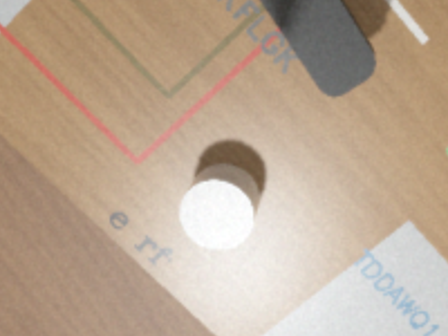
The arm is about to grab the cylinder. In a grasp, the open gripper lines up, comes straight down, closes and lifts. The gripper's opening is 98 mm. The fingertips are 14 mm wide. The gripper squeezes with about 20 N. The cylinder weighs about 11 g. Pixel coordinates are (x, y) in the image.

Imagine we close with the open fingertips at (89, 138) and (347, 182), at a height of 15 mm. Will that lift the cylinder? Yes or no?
No
